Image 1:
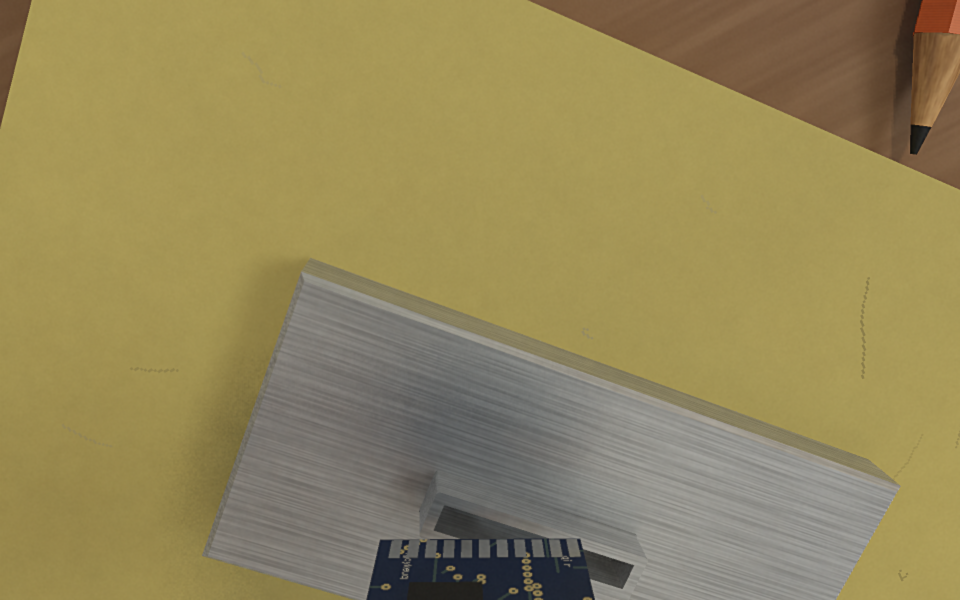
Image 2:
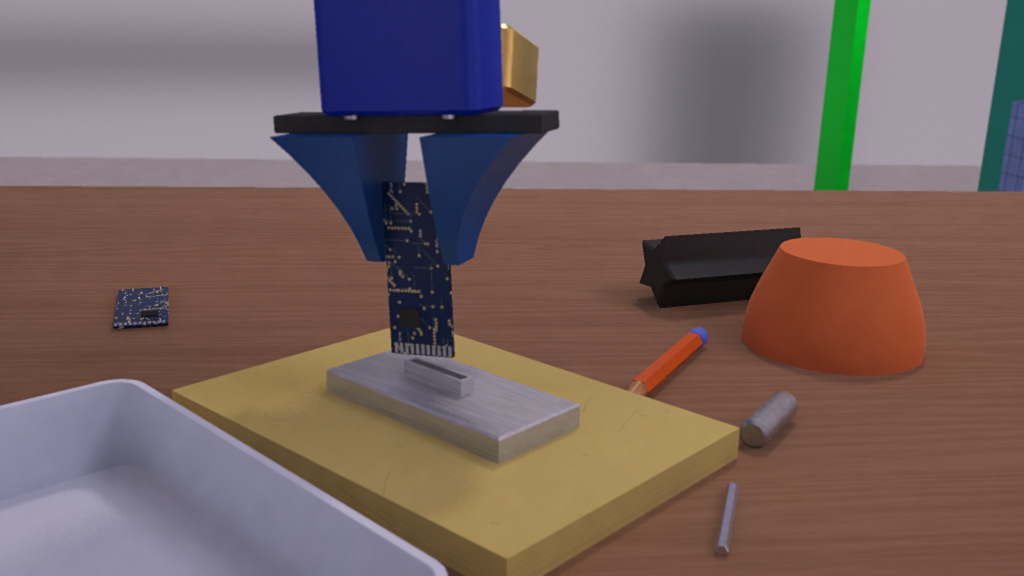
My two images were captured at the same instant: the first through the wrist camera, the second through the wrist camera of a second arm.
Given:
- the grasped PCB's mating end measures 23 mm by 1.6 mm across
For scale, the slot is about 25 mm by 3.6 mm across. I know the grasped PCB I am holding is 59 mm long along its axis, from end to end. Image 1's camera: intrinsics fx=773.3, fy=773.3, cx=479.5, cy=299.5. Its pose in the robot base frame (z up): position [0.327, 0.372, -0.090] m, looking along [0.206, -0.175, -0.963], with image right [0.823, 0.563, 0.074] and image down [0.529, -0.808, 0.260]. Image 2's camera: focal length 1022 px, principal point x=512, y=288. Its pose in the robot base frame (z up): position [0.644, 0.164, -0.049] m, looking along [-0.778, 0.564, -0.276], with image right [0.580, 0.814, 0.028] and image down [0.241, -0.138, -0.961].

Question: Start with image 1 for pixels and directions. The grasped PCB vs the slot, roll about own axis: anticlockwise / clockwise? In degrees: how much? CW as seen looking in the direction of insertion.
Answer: anticlockwise, 22°
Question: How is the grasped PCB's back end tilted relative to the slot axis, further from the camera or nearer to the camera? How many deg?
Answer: nearer, 2°
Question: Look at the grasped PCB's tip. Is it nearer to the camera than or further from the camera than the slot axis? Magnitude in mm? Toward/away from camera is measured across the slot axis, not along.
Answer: nearer, 3.9 mm
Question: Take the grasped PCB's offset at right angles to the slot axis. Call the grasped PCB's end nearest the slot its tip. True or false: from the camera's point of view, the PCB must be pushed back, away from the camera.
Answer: True
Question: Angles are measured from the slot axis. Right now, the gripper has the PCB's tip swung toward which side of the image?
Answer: Right
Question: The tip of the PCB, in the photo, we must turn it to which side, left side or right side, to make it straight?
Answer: left
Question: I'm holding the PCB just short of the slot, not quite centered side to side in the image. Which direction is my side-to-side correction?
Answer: Rightward.
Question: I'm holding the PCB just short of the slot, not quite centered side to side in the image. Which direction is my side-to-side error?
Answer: Leftward.
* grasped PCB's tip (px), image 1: x=480, y=544
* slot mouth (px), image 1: x=535, y=548
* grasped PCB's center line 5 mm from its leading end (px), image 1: x=480, y=569
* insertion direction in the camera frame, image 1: [-0.07, -0.26, 0.96]
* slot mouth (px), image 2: x=438, y=368
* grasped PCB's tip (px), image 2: x=422, y=354
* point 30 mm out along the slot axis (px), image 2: x=438, y=283
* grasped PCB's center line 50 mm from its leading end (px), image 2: x=415, y=209
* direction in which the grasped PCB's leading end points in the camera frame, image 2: [0.03, 0.97, 0.23]
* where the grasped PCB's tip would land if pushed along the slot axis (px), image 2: x=422, y=363
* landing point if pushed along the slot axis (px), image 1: x=478, y=530
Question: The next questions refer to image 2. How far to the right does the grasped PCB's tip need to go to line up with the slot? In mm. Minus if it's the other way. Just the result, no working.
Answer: 5.2
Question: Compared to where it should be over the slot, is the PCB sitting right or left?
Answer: left
